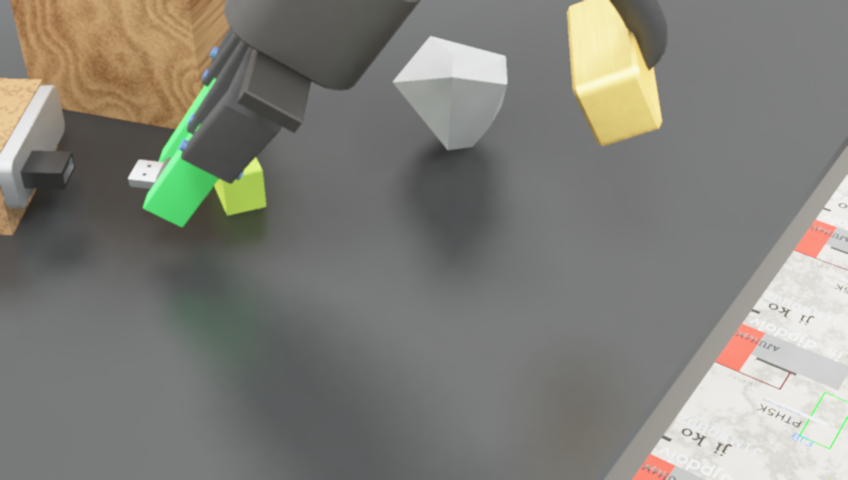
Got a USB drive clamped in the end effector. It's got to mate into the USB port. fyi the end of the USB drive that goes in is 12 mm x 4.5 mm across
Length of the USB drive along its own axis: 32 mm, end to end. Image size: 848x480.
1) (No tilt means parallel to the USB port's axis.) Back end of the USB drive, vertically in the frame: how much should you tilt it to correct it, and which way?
5°, up
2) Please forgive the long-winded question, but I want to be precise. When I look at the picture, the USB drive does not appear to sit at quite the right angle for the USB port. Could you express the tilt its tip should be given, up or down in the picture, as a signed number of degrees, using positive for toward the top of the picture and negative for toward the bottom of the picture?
-5°
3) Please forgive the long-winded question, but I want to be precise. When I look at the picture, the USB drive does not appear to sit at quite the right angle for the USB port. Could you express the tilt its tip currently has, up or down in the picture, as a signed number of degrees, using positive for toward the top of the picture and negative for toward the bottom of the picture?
+5°
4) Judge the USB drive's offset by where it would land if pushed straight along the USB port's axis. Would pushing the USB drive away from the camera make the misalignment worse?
No
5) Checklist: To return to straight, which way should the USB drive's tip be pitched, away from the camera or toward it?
The tip should be pitched 6° toward the camera.
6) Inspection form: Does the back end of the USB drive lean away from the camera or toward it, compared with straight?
The back end leans 6° toward the camera.
